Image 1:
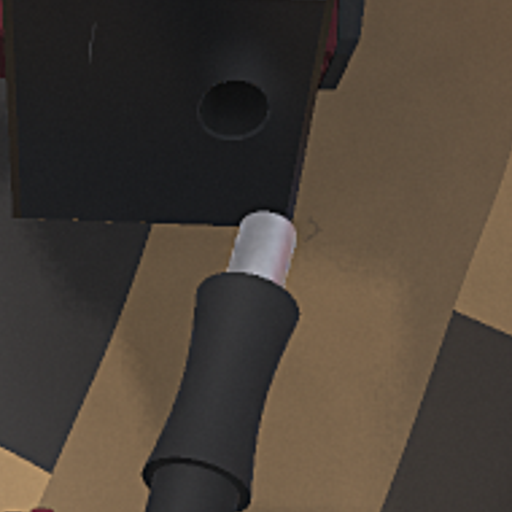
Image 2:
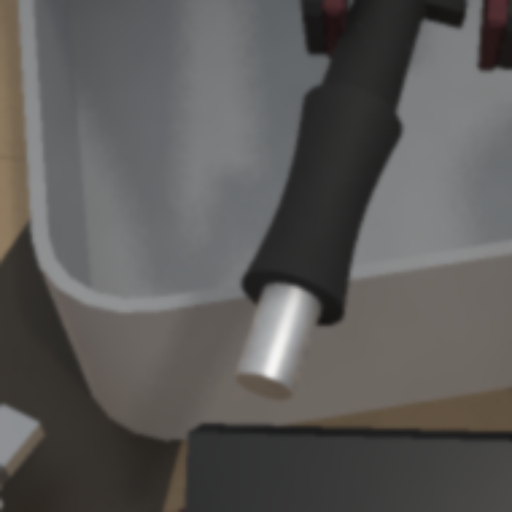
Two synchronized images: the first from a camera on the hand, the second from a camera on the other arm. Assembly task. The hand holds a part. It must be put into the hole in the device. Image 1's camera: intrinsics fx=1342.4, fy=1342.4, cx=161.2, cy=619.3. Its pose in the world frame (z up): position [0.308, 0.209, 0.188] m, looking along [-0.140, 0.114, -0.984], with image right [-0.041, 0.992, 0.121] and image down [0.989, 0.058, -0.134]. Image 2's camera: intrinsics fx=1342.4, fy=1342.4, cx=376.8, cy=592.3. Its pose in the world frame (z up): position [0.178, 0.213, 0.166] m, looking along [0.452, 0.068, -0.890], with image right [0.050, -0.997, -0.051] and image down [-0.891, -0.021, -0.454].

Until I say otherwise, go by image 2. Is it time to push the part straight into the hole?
No. Swing the part's tail end 15° to the left and 7° toward the viewer, pivoting on its leading end. Move the part 3 mm to the right and 8 mm toward the viewer. Then guide it straight in.
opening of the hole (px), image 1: (233, 111)
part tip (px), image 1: (269, 230)
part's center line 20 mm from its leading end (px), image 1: (220, 400)
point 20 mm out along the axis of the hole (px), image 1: (241, 264)
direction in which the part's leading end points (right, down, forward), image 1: [0.25, -0.90, 0.36]
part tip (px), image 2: (263, 386)
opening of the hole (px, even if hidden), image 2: (299, 456)
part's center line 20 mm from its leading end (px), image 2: (325, 200)
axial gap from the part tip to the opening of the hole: 8 mm
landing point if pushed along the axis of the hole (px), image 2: (260, 471)
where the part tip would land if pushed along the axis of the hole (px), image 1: (265, 173)

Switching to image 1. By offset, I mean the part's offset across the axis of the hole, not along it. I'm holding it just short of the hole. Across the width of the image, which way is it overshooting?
To the right.

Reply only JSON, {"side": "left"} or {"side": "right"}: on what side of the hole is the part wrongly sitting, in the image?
{"side": "right"}
